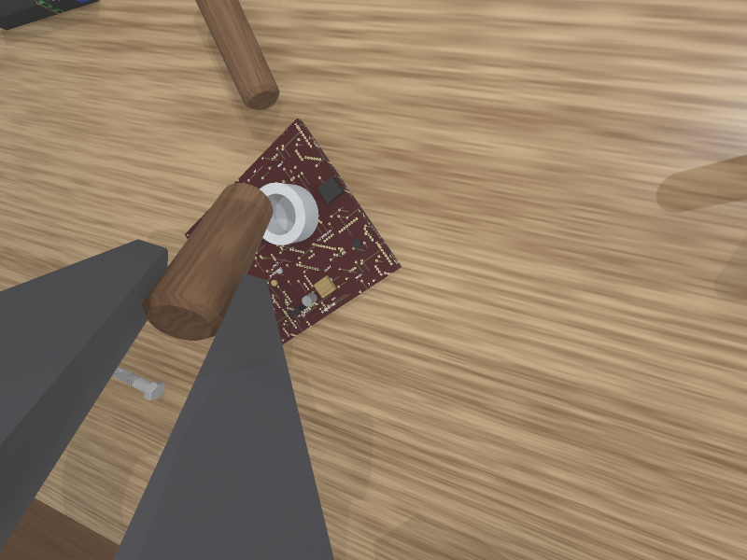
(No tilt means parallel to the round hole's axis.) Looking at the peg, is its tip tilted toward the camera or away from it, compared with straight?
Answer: away
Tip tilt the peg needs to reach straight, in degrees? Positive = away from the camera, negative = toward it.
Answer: -14.2°
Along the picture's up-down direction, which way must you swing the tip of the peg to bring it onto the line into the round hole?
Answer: Downward
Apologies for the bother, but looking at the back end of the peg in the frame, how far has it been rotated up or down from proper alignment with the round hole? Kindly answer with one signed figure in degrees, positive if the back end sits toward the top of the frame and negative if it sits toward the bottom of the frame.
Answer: -31.4°
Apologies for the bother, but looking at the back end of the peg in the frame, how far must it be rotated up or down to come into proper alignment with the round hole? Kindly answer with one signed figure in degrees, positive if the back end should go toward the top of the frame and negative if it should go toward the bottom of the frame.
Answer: +31.4°
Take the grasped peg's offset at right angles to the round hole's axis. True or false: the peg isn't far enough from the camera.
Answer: True
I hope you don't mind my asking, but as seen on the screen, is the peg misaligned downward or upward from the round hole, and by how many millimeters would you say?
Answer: Upward, 5.1 mm
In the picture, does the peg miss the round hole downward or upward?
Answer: It misses upward in the picture.
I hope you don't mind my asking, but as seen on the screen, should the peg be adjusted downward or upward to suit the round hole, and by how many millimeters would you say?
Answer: Downward, 5.1 mm
